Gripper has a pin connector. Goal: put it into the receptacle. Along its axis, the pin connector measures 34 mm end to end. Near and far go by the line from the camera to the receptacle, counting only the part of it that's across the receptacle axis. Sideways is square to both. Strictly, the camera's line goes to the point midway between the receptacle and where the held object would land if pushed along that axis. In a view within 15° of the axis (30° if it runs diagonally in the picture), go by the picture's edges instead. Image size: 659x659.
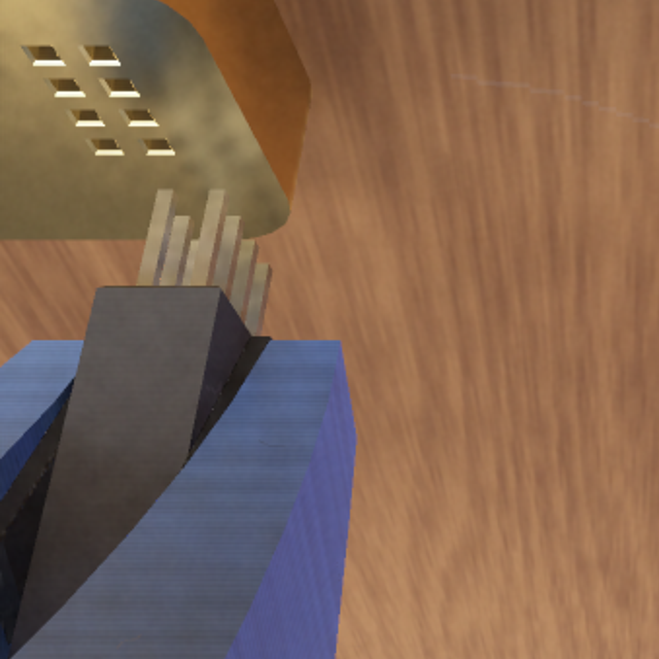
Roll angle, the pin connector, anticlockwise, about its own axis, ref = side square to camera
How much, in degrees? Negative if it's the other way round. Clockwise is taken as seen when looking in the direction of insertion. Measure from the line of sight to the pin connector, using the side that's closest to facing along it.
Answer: 22

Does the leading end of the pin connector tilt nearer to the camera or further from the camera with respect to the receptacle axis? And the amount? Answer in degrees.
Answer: 0°

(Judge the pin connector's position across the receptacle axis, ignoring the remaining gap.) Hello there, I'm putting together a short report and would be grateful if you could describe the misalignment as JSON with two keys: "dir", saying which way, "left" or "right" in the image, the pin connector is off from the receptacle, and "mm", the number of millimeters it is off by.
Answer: {"dir": "right", "mm": 9}

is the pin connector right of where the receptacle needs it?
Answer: yes

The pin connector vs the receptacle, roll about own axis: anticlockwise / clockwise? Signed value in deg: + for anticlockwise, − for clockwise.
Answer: 0

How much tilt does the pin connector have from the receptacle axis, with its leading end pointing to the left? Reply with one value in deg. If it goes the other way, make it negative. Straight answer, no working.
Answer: 0

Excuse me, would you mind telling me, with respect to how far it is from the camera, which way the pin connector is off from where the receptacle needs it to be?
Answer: Too far from the camera

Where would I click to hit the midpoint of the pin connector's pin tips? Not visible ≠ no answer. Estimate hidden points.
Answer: [217, 231]

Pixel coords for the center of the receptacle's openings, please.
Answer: [101, 103]

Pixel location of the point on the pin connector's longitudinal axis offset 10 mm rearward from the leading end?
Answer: [191, 359]

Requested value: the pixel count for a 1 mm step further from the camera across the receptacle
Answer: 8.0

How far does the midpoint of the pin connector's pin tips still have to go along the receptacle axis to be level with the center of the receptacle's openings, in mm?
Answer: 2 mm

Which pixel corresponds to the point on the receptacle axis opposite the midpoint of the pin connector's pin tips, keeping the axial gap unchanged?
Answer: [94, 130]
